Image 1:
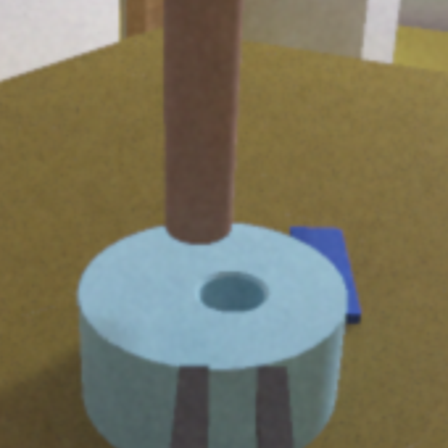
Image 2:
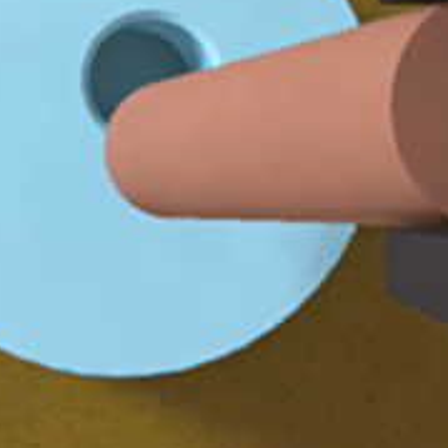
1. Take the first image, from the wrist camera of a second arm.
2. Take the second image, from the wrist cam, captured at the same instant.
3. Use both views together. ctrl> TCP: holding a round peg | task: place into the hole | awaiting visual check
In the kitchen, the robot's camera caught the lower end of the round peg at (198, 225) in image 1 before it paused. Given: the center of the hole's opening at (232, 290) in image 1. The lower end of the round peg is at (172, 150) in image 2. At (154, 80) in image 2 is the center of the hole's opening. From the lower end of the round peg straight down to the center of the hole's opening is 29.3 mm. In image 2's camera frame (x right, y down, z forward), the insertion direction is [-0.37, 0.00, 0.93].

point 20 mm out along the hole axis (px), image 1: (233, 251)
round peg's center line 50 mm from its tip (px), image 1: (200, 122)
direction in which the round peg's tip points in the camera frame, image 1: [-0.05, 0.87, 0.50]
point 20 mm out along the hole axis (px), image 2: (170, 75)
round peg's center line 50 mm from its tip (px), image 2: (258, 139)
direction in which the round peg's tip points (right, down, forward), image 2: [-0.48, 0.04, 0.88]
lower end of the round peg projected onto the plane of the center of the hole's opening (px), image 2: (148, 150)
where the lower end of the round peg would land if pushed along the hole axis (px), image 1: (197, 283)
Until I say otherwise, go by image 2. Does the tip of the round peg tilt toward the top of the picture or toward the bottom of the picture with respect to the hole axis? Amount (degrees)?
down, 2°
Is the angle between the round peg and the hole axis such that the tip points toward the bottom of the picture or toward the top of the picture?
down
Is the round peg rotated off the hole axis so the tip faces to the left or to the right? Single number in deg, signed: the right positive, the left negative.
-7
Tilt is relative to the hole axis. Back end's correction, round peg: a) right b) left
b
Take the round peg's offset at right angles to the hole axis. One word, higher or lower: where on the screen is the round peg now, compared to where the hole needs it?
lower
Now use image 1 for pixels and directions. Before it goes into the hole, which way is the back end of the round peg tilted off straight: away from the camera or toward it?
The back end is tilted 7° toward the camera.
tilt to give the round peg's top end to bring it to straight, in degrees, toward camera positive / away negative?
-7°
